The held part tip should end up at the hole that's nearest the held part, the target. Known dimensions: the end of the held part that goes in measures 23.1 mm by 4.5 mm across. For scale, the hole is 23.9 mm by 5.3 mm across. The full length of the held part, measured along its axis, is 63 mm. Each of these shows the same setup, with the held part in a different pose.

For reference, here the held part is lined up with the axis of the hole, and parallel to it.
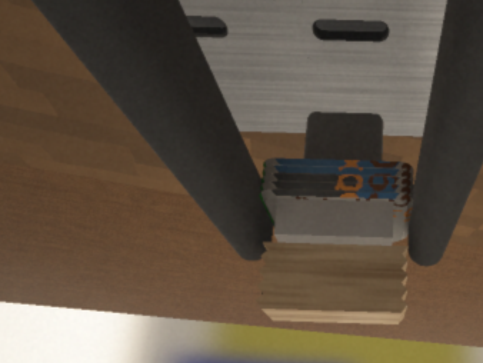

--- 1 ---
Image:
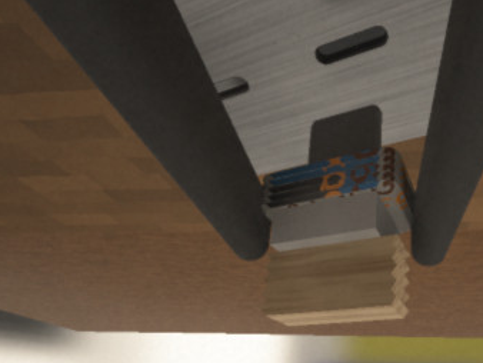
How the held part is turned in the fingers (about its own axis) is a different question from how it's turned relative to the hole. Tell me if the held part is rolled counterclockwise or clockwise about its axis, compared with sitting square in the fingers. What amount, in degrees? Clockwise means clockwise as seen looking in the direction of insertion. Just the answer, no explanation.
19.9° counterclockwise

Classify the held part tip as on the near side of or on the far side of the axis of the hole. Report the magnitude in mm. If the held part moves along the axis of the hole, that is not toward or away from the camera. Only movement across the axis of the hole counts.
0 mm

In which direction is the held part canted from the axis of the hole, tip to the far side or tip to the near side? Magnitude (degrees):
0.2° to the near side

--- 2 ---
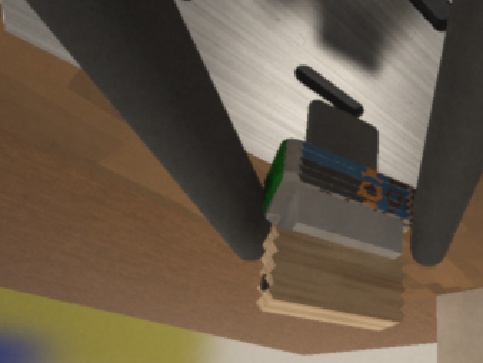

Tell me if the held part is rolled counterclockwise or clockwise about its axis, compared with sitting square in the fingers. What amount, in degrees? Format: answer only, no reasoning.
29.7° clockwise

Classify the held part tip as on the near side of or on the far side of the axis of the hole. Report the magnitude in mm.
3 mm to the near side

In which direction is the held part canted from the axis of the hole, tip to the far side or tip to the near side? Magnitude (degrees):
0.0°

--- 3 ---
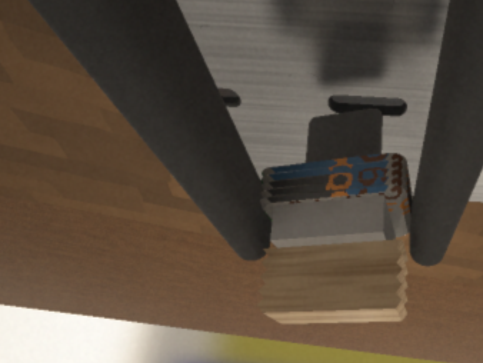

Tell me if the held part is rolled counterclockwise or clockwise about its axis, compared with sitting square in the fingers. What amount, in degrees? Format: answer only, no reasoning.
11.7° counterclockwise

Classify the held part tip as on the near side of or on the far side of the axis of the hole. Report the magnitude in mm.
2 mm to the near side

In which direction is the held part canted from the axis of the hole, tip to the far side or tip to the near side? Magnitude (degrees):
2.0° to the near side

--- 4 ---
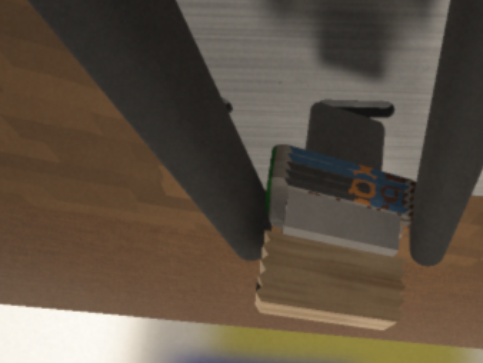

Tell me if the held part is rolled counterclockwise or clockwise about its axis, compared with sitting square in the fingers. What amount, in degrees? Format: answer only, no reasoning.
18.1° clockwise

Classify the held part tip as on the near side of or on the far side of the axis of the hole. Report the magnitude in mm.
6 mm to the near side

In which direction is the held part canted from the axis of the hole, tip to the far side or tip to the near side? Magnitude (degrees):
1.0° to the near side

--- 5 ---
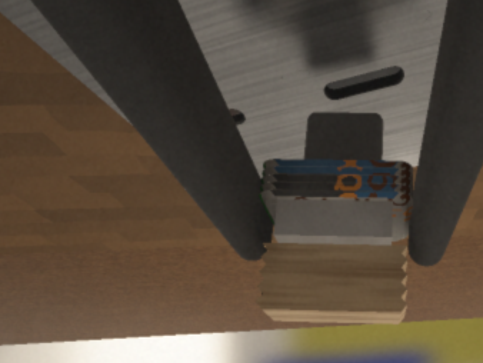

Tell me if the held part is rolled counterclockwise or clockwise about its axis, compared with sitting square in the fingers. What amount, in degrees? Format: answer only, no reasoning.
1.2° counterclockwise

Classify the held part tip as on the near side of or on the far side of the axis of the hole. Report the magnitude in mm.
2 mm to the far side

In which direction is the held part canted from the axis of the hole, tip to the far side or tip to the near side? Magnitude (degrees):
2.0° to the far side

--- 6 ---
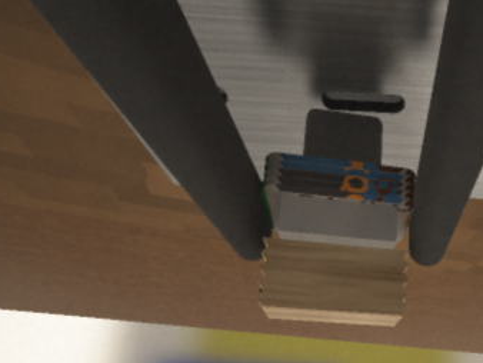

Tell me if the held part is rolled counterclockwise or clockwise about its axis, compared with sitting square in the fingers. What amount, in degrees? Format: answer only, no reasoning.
7.6° clockwise

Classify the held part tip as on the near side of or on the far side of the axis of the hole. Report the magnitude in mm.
2 mm to the far side

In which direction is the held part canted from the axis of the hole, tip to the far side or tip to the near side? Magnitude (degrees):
0.6° to the near side
